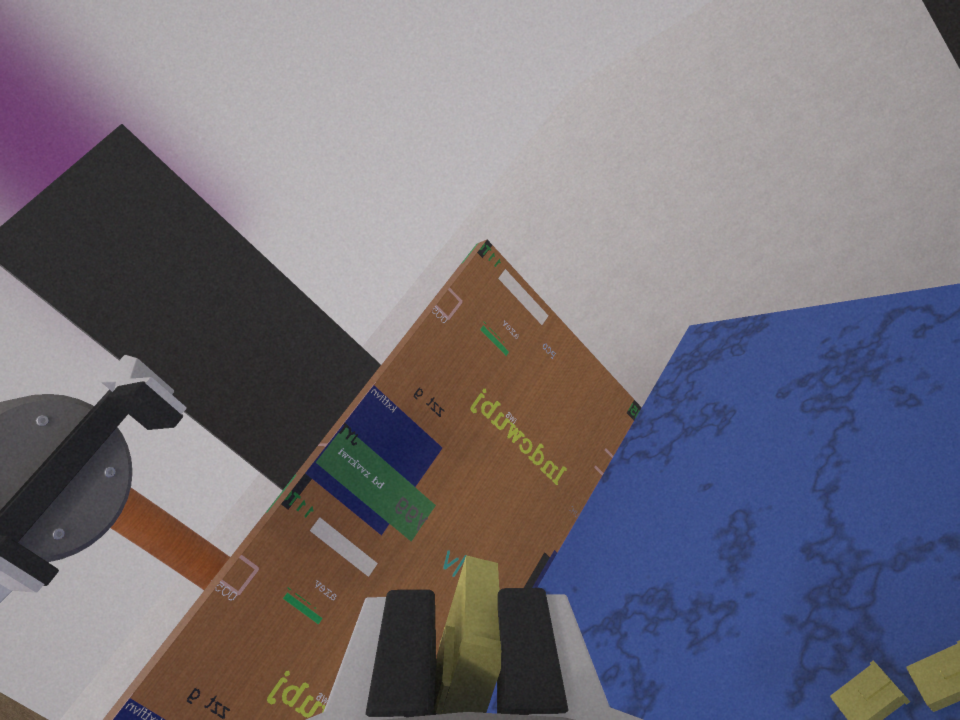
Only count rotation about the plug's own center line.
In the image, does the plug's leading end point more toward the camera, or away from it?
Away
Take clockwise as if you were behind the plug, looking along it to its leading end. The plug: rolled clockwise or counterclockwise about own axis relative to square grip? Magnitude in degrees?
Clockwise, 15°
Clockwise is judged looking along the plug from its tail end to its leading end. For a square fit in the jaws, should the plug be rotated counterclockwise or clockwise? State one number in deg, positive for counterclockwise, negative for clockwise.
15
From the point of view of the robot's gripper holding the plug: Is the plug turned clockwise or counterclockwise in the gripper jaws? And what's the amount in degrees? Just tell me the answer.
Clockwise, 15°
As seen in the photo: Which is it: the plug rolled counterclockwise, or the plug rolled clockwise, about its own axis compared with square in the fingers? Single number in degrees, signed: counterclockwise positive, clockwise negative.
-15
